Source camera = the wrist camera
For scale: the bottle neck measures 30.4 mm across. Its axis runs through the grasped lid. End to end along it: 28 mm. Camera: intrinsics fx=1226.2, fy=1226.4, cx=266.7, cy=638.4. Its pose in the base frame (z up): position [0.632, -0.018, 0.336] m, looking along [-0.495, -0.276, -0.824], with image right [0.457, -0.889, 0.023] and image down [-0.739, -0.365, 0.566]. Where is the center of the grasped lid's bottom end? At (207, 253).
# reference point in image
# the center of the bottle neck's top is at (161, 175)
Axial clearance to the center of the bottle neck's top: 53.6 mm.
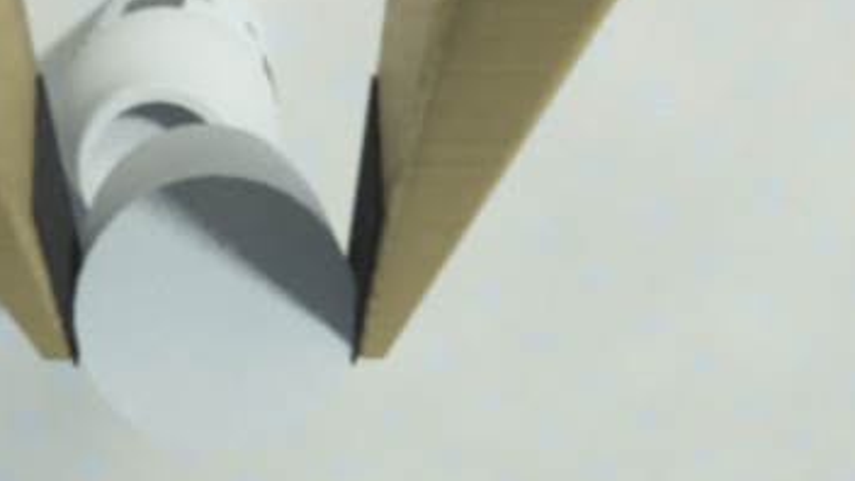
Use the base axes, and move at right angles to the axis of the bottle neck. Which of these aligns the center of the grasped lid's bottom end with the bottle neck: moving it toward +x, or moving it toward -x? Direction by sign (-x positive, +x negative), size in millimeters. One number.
+6.4
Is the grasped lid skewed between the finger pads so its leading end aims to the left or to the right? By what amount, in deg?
4° left
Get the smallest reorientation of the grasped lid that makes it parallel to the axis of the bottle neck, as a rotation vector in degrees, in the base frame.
[-3, -2, 0]
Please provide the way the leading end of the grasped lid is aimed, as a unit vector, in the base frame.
[-0.03, 0.06, -1.00]
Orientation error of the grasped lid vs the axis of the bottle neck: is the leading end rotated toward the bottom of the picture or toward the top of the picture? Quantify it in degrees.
0°
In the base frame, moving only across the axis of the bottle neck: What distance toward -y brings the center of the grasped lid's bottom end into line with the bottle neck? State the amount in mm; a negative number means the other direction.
-7.1
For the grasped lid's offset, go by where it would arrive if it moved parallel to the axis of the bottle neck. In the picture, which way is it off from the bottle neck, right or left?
right
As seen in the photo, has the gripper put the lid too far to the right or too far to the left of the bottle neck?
It has put it too far to the right.
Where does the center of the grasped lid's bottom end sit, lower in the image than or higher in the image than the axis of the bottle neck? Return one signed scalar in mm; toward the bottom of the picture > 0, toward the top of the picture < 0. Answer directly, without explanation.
-2.4
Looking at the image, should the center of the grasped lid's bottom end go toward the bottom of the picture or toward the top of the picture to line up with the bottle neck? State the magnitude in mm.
2.4 mm down
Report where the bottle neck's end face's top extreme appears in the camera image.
(157, 87)
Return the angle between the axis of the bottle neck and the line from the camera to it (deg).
14
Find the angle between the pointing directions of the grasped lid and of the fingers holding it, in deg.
50
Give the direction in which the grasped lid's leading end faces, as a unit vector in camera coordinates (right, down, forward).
[-0.09, -0.56, 0.82]
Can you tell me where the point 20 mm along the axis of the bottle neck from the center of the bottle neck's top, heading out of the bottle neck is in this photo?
(155, 206)
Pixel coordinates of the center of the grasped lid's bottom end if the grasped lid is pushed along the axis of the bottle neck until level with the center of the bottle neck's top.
(212, 160)
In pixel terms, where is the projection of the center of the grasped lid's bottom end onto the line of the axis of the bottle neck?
(143, 270)
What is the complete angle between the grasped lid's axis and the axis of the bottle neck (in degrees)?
4
